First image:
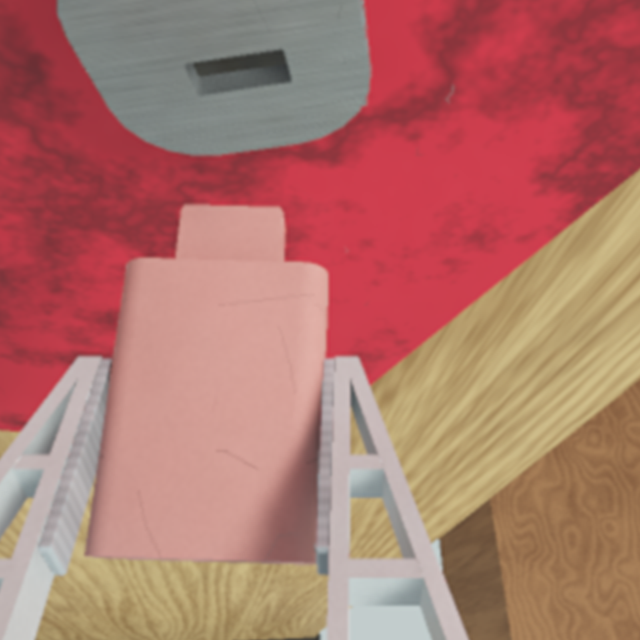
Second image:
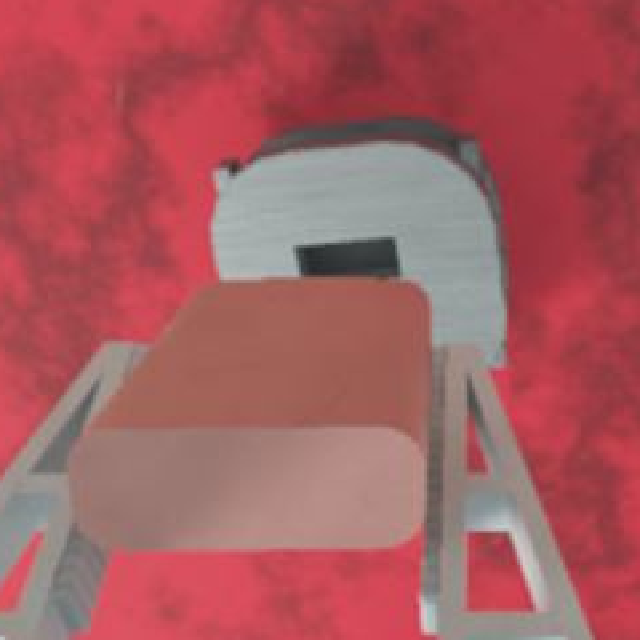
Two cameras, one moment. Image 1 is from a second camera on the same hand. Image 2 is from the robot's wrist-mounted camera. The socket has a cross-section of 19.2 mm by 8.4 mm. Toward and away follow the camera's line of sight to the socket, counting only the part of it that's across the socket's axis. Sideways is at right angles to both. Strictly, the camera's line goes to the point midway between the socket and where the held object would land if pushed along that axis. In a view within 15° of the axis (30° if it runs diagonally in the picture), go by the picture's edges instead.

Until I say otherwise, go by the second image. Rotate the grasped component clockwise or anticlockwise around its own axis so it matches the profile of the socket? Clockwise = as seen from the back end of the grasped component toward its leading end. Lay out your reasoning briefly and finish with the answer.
Across its leading end, its midline runs from (266, 298) to (375, 297)
Matched to the socket, that would run from (267, 304) to (375, 291)
So it's rolled about 7° clockwise
Final answer: anticlockwise

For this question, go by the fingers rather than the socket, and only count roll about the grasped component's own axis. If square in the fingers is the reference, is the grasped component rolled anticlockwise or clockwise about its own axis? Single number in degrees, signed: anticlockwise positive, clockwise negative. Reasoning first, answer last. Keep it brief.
Across its leading end, its midline runs from (266, 298) to (375, 297)
Square in the fingers, that would run from (266, 298) to (375, 297)
So it's rolled about 0°
Final answer: 0

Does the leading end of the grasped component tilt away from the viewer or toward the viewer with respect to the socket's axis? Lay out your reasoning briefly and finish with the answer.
Leading end at (321, 298)
50 mm back along its center line: (265, 444)
If it were straight, that would be at (228, 498)
The difference has a component of 59.8 px toward the viewer
At about 7.28 px/mm, that's 59.8 / 7.28 = 8.2 mm
Its back end leans asin(8.2 / 50) = 9° that way, so its leading end points away from the viewer
Final answer: away

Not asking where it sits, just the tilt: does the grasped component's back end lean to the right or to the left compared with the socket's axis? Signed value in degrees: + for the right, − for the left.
1

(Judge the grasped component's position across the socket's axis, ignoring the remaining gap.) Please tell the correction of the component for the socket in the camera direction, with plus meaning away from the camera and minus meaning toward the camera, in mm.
+6.6 mm

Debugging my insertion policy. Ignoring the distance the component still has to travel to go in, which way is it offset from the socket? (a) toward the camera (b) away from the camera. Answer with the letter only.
a
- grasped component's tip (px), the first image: (235, 215)
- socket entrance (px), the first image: (239, 73)
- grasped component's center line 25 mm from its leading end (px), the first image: (223, 345)
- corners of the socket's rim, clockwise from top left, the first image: (183, 64), (283, 48), (292, 82), (197, 96)
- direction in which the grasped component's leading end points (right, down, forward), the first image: [0.03, -0.94, 0.34]
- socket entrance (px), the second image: (348, 262)
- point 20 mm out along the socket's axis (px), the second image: (326, 311)
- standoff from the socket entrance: 28.4 mm
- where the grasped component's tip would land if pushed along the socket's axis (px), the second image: (353, 229)
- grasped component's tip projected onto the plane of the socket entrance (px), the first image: (236, 99)

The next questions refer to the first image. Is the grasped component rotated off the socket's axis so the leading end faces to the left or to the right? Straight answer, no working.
right

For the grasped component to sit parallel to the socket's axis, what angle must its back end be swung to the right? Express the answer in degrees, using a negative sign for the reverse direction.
4
